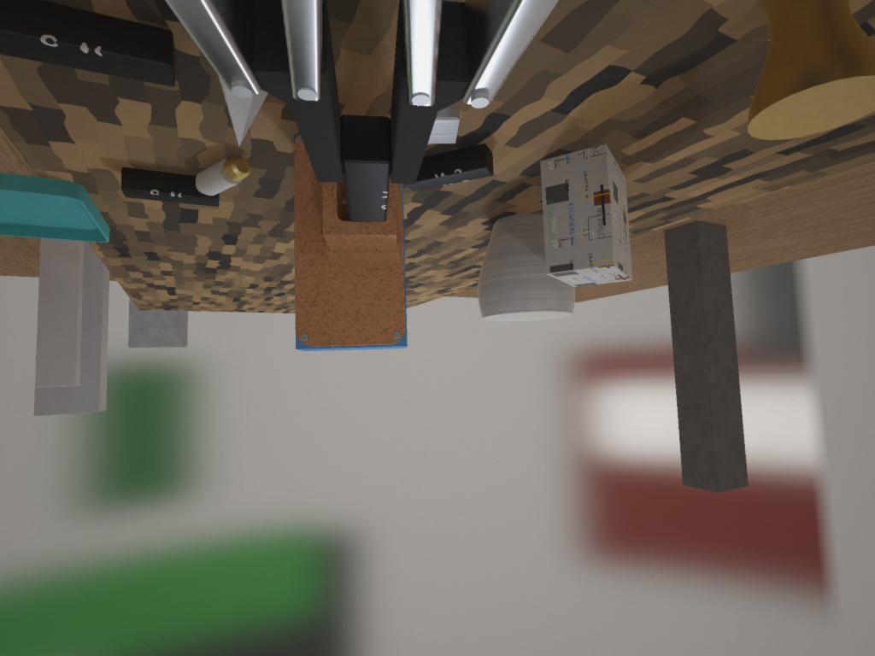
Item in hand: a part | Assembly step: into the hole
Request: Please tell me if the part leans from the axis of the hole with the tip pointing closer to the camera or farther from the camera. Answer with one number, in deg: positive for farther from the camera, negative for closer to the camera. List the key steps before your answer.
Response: If it were straight, the part would be seen about 20° from end-on
It's seen about 21° from end-on
Its rear end leans 21 - 20 = 1° farther from the camera, so its tip points closer to the camera
Answer: -1
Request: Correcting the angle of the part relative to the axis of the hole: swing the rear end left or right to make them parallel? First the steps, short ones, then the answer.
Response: Tip at (367, 204)
50 mm back along its center line: (366, 156)
If it were straight, that would be at (361, 158)
The difference has a component of 5.7 px right
At about 2.69 px/mm, that's 5.7 / 2.69 = 2.1 mm
Its rear end leans asin(2.1 / 50) = 2° that way, so its tip points left
Answer: Left
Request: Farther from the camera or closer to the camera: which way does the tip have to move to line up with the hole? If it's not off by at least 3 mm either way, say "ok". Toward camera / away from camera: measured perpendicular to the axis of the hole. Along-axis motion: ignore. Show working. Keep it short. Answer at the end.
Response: Tip at (367, 204), hole at (359, 199)
Gap along the axis ≈ 7.1 mm
Pushed straight in, it lands at (368, 209)
Its miss has a component of 11.2 px closer to the camera
Scale that way ≈ 1.99 px/mm
Offset = 11.2 / 1.99 = 5.6 mm
Answer: Farther
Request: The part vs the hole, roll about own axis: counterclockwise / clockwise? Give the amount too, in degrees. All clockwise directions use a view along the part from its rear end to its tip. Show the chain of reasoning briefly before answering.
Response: Across its tip, its midline runs from (350, 204) to (384, 205)
Matched to the hole, that would run from (350, 204) to (384, 205)
So it's rolled about 0°
Answer: 0°
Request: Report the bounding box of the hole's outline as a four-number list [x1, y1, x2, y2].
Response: [336, 178, 382, 221]
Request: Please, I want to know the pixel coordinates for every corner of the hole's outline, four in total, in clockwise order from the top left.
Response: (336, 178), (381, 178), (382, 221), (337, 221)
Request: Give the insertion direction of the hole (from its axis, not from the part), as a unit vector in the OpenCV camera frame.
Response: [-0.10, 0.09, 0.99]
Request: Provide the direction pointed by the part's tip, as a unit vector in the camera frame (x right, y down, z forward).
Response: [-0.14, 0.11, 0.98]
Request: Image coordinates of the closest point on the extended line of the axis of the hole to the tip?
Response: (358, 194)
